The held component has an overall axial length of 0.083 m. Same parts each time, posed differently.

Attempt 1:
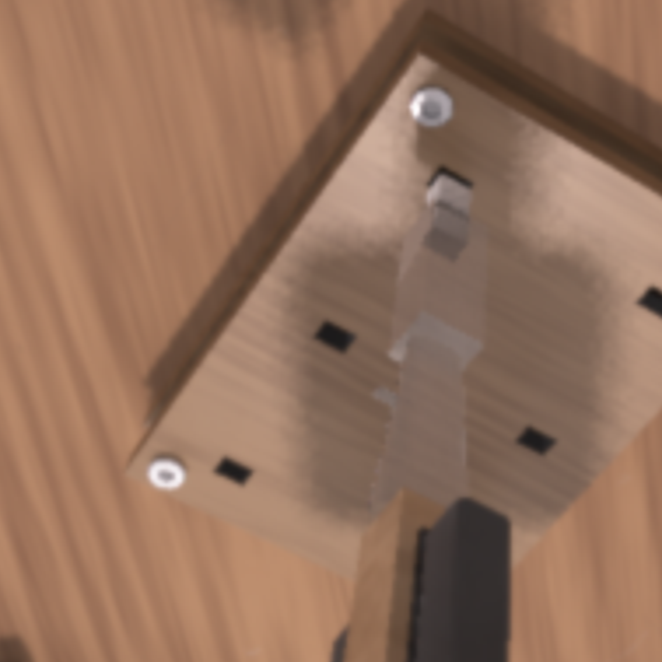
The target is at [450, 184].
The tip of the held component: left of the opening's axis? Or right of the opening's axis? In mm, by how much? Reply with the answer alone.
0.0 mm
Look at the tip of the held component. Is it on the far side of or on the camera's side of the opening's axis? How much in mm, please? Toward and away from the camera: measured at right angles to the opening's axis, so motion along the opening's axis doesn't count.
0.0 mm
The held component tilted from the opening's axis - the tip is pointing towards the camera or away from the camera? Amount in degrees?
0°
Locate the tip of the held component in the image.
[449, 188]
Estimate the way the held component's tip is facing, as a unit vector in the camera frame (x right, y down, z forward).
[0.00, -0.44, 0.90]

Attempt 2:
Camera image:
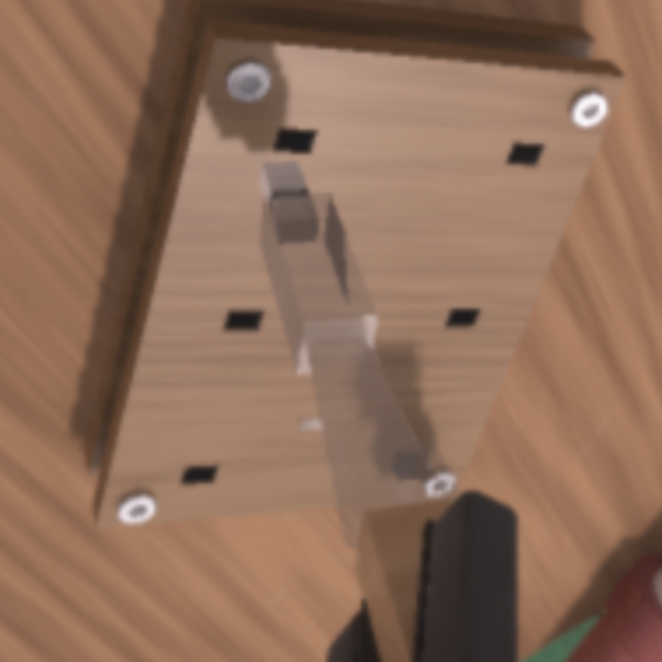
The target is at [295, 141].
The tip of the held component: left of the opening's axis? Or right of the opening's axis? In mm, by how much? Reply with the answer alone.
3.7 mm left
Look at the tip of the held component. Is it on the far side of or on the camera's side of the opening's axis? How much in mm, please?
0.3 mm to the far side
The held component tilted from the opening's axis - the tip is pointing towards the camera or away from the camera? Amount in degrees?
2° away
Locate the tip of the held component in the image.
[278, 171]
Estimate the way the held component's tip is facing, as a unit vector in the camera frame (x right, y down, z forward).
[-0.34, -0.49, 0.80]

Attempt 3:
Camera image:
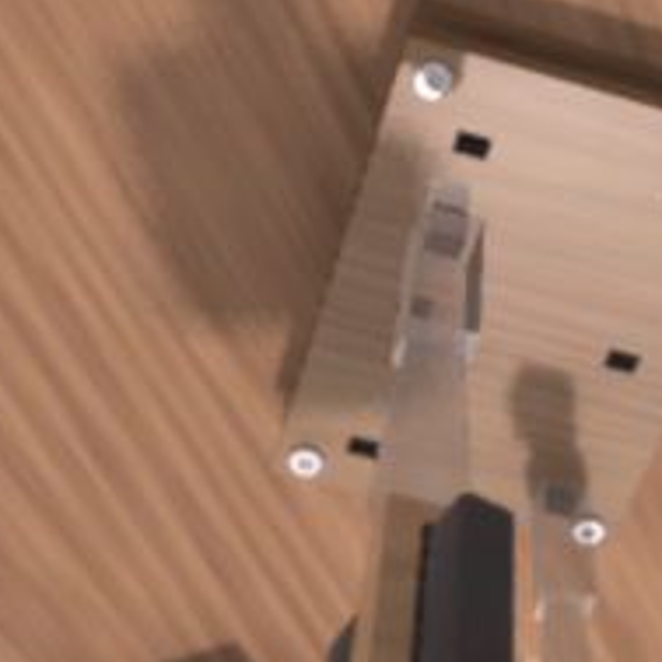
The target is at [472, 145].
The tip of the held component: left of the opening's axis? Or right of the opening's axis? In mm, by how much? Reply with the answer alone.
2.9 mm left
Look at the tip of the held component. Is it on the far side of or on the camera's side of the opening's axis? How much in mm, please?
3.3 mm to the camera's side
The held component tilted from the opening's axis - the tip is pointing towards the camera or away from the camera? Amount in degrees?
0°
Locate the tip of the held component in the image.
[449, 189]
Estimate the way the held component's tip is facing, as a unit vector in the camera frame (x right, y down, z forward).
[0.00, -0.44, 0.90]

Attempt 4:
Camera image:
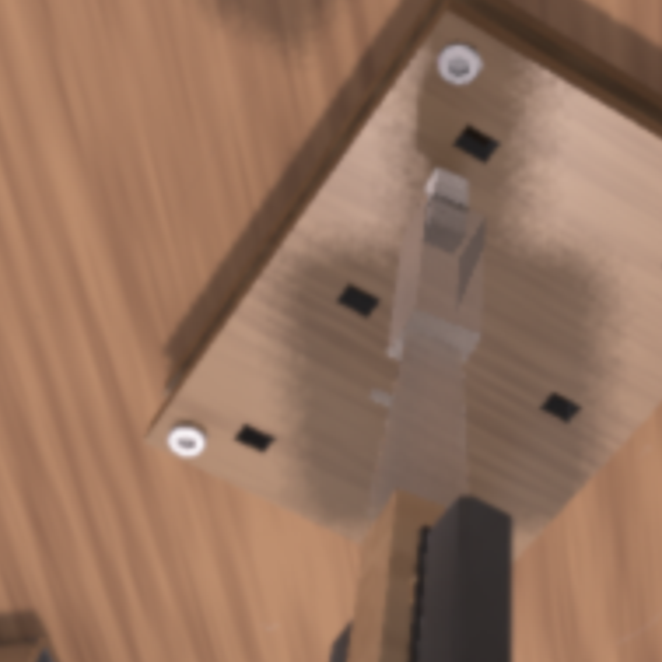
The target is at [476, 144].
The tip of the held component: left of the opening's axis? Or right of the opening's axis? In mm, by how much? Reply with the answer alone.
3.8 mm left
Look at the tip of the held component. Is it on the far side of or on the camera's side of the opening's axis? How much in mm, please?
5.3 mm to the far side
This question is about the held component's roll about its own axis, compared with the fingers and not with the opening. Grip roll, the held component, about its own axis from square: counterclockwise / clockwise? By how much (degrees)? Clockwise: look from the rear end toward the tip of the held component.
6° counterclockwise
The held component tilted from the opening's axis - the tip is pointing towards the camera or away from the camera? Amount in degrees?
1° towards
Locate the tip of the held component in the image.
[447, 181]
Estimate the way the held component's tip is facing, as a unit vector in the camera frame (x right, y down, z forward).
[0.00, -0.45, 0.89]

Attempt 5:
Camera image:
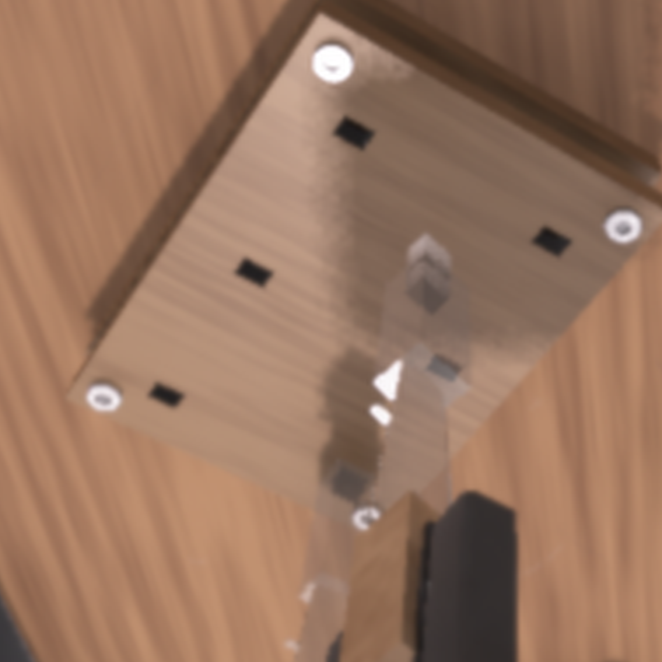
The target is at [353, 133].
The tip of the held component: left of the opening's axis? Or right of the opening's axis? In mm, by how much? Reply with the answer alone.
14.1 mm right
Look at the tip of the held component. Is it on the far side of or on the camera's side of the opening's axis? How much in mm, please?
6.5 mm to the far side
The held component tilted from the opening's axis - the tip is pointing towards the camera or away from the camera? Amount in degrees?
11° away
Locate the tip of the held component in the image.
[429, 249]
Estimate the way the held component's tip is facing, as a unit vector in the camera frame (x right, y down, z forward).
[-0.03, -0.31, 0.95]

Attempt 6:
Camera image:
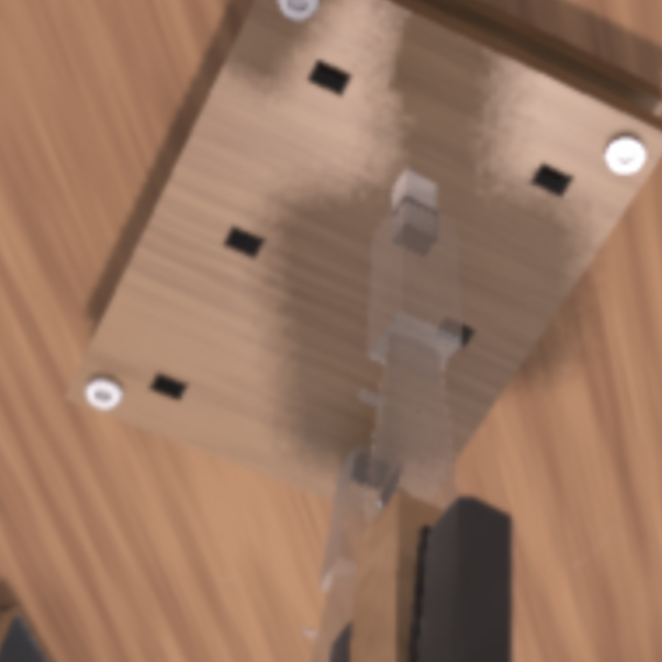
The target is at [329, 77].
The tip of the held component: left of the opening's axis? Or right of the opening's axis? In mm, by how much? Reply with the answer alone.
15.2 mm right
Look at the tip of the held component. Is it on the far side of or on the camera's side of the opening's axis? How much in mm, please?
7.6 mm to the far side
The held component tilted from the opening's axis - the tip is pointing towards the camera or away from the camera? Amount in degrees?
0°
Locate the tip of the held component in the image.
[414, 183]
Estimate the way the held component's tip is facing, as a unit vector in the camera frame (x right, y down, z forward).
[-0.07, -0.45, 0.89]

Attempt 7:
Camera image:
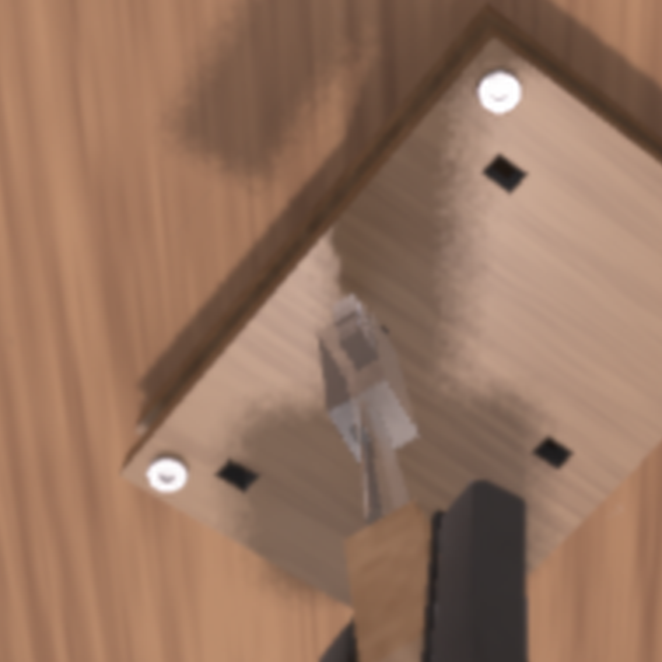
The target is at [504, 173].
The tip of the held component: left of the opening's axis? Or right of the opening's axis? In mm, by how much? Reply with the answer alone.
23.3 mm left
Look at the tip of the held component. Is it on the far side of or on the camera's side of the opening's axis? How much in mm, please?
19.9 mm to the far side
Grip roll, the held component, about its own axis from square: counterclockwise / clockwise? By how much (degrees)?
30° clockwise
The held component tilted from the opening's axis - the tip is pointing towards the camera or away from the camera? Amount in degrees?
9° away
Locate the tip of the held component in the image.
[350, 311]
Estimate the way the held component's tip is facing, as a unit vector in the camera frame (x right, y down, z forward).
[-0.20, -0.18, 0.96]

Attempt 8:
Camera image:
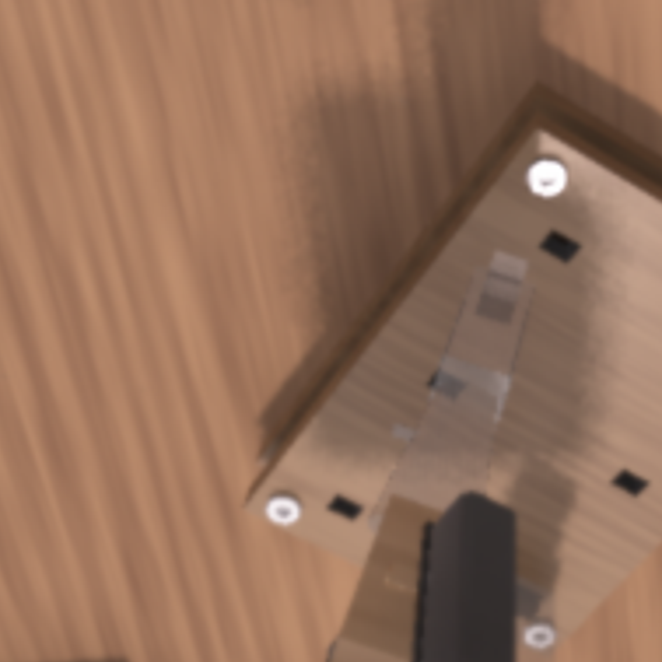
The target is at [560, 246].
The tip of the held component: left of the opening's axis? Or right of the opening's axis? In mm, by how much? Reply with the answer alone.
7.7 mm left
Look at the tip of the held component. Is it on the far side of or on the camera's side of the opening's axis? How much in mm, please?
4.1 mm to the camera's side
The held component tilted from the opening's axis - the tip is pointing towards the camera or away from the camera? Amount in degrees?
9° away
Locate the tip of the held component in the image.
[509, 264]
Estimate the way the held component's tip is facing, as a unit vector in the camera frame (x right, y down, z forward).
[0.14, -0.27, 0.95]
